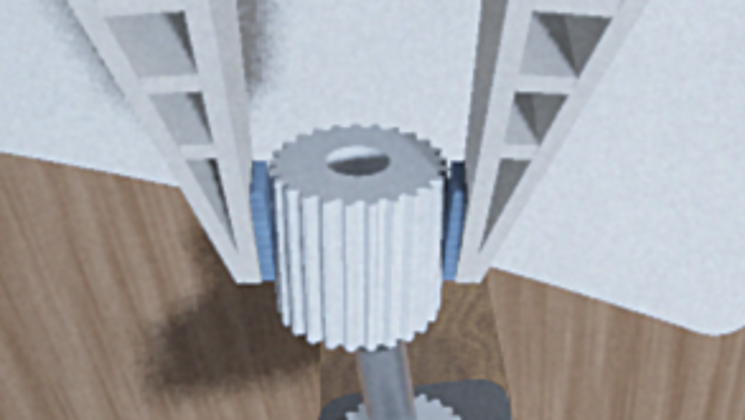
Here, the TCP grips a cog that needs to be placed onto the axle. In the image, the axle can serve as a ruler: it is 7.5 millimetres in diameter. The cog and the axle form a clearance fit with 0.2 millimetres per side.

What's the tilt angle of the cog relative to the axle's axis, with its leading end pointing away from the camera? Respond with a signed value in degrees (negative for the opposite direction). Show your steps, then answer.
If it were straight, the cog would be seen about 52° from end-on
It's seen about 54° from end-on
Its tail end leans 54 - 52 = 2° farther from the camera, so its leading end points closer to the camera
Final answer: -2
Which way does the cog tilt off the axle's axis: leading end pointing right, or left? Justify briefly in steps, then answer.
Leading end at (358, 299)
20 mm back along its center line: (358, 170)
If it were straight, that would be at (333, 175)
The difference has a component of 25.6 px right
At about 8.23 px/mm, that's 25.6 / 8.23 = 3.1 mm
Its tail end leans asin(3.1 / 20) = 9° that way, so its leading end points left
Final answer: Left
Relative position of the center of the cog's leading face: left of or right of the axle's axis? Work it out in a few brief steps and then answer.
Leading end at (358, 299), axle at (377, 334)
Gap along the axis ≈ 7.1 mm
Pushed straight on, it lands at (365, 338)
Its miss has a component of 12.0 px left
Scale that way ≈ 7.14 px/mm
Offset = 12.0 / 7.14 = 1.7 mm
Final answer: Left
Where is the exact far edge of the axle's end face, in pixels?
(374, 318)
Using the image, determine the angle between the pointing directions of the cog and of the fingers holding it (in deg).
20
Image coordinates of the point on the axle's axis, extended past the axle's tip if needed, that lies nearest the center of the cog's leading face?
(370, 295)
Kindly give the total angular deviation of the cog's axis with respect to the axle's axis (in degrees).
9
